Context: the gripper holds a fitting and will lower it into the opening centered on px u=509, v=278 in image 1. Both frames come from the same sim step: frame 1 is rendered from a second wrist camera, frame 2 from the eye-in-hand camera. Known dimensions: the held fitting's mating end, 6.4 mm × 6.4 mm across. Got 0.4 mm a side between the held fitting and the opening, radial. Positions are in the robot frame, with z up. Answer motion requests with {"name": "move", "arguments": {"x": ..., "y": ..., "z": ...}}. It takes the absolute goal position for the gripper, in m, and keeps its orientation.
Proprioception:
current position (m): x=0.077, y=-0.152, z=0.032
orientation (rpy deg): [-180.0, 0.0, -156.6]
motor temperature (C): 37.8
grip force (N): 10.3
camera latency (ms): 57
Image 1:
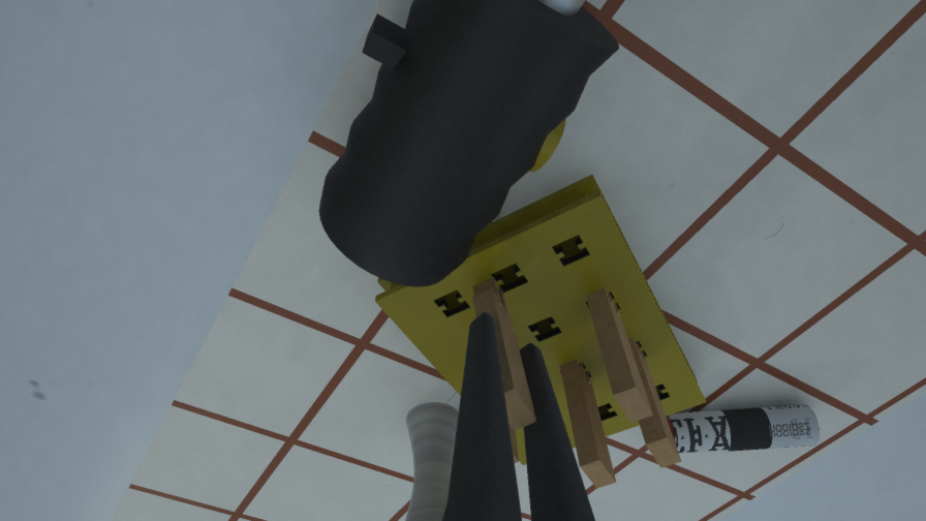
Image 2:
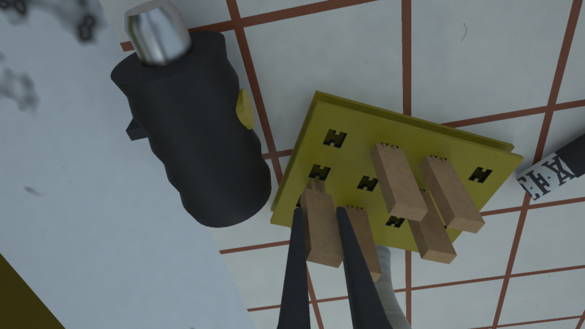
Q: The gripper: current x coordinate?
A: 0.077
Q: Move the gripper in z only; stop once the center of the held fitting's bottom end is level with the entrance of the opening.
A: {"name": "move", "arguments": {"x": 0.077, "y": -0.152, "z": 0.032}}
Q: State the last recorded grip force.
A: 10.3 N
